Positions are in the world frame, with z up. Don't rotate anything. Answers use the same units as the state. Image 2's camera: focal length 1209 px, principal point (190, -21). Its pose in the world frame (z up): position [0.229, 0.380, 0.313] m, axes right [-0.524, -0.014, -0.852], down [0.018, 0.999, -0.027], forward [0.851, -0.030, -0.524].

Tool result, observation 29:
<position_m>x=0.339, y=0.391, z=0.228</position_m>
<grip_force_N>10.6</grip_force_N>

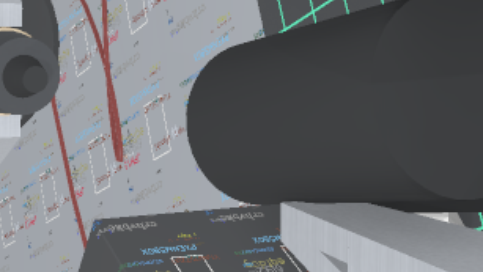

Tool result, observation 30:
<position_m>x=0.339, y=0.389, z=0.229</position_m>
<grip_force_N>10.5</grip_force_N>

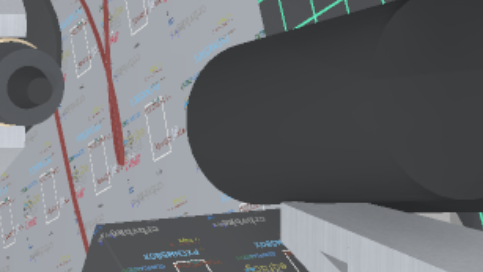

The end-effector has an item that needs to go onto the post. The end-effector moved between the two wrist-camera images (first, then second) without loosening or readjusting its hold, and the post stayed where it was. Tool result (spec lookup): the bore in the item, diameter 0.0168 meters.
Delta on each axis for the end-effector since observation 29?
x=0.000, y=-0.002, z=0.001

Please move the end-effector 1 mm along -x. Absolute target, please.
x=0.338, y=0.389, z=0.229

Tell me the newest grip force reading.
10.5 N
